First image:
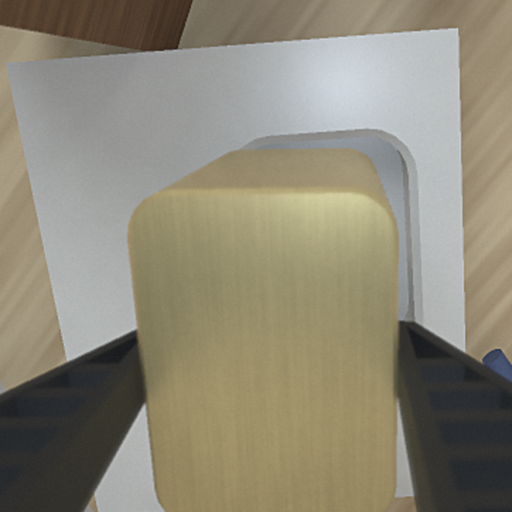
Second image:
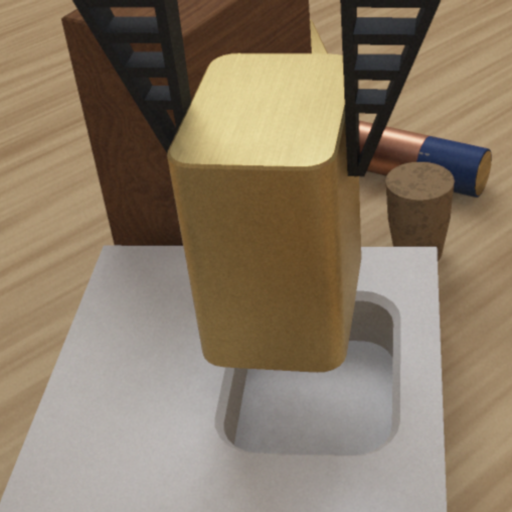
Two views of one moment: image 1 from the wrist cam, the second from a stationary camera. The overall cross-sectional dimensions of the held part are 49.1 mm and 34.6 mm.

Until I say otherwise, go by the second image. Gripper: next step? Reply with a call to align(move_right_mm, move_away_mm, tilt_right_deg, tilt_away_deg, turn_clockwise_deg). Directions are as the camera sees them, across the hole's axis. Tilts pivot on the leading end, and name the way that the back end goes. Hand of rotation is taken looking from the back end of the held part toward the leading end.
align(5.3, -4.6, 0, 0, -3)

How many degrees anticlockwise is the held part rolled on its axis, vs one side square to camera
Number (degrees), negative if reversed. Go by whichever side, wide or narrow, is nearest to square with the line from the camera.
-13
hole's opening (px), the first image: [327, 257]
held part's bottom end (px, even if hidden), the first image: [297, 263]
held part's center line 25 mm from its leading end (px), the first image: [288, 299]
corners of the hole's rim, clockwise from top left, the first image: [229, 147], [407, 134], [417, 357], [255, 368]
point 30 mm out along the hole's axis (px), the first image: [324, 295]
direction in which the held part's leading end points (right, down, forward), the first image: [0.00, -0.28, 0.96]
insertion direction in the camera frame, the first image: [0.00, -0.28, 0.96]
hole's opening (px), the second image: [312, 365]
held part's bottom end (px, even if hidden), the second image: [286, 302]
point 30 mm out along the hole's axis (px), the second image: [305, 276]
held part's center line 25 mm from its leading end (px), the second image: [278, 222]
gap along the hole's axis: 18 mm
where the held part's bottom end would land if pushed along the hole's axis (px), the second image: [291, 354]
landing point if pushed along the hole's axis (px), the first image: [302, 244]

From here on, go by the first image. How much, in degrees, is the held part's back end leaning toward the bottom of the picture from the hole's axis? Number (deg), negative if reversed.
0
